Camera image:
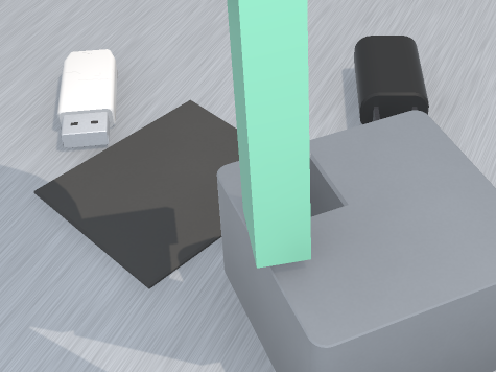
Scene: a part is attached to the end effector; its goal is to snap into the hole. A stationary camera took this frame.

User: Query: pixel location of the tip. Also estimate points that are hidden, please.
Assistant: [276, 236]
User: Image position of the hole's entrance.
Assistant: [304, 185]
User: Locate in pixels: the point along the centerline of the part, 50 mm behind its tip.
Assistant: [267, 52]
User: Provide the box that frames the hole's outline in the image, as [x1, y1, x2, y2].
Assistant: [265, 155, 344, 218]
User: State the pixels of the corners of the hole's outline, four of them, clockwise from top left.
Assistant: [265, 168], [310, 155], [344, 203], [297, 218]
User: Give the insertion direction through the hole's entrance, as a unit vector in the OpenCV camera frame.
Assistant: [0.00, 0.77, 0.63]
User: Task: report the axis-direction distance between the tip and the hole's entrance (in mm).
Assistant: 1.6 mm
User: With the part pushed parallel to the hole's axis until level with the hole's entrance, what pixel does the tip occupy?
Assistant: [276, 241]
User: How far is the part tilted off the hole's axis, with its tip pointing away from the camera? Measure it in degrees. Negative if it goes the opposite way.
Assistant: -3
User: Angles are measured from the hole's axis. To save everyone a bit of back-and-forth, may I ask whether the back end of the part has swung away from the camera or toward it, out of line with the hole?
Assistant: Away
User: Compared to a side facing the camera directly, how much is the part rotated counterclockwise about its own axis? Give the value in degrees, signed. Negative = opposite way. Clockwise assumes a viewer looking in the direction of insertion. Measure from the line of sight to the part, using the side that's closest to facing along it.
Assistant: 9
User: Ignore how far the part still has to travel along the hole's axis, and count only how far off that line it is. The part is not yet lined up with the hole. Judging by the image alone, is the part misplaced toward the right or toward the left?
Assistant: Toward the left
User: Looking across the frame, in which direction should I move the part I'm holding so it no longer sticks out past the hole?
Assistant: To the right.
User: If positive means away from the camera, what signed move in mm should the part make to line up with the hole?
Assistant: +19.1 mm
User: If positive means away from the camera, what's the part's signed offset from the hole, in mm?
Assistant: -19.1 mm
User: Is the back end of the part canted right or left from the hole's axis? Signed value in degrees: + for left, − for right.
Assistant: 1
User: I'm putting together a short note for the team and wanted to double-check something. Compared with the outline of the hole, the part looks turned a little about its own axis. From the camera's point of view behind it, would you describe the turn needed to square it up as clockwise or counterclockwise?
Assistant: Counterclockwise
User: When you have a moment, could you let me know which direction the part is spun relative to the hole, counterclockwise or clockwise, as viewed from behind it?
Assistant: Clockwise
